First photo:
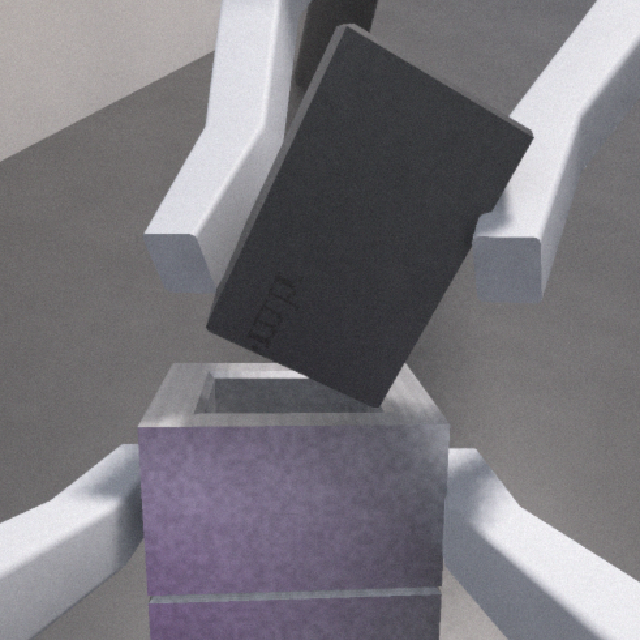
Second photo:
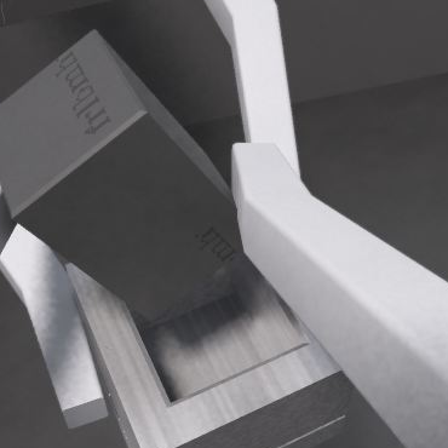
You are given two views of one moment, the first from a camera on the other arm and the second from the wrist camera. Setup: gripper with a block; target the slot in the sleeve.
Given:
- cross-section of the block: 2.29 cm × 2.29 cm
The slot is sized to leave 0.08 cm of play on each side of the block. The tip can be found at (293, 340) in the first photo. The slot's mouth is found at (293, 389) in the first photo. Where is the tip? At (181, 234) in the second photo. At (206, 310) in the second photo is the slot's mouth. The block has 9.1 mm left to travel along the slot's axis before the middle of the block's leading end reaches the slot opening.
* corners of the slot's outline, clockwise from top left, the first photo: (214, 372), (367, 371), (387, 410), (202, 411)
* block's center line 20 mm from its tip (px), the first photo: (364, 202)
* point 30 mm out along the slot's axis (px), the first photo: (292, 174)
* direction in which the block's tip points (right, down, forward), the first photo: [-0.47, 0.81, 0.35]
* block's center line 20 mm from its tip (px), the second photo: (117, 175)
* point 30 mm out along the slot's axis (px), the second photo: (204, 207)
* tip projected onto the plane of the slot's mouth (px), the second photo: (183, 262)
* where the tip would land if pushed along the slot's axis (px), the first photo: (293, 407)

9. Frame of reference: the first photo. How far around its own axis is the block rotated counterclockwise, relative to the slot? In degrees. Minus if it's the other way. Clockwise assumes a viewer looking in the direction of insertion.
1

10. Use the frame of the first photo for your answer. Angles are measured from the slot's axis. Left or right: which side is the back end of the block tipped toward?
Right

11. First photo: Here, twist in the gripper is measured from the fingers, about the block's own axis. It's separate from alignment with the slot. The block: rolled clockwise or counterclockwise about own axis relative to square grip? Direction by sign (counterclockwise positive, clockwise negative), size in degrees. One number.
25

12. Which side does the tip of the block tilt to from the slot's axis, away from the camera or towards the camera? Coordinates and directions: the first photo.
away

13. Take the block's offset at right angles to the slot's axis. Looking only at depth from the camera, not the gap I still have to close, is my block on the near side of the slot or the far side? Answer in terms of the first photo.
It's on the near side.

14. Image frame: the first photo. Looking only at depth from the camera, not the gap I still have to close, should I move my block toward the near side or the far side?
Toward the far side.

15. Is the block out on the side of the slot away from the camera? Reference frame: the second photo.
Yes

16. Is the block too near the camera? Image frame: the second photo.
No
